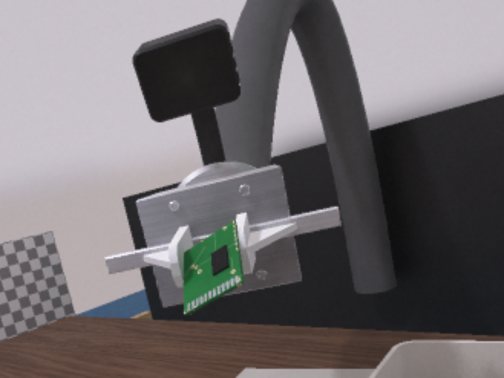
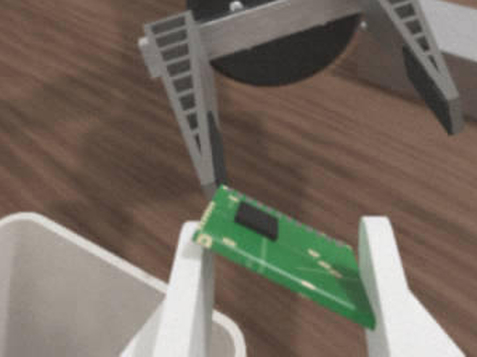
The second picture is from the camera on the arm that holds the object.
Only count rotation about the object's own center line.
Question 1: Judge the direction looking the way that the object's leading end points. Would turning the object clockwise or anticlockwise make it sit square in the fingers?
anticlockwise
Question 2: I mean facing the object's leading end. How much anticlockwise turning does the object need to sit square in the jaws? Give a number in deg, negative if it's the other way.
-26
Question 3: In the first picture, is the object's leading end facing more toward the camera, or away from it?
toward
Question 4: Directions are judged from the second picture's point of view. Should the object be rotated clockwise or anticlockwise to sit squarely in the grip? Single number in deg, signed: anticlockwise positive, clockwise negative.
26
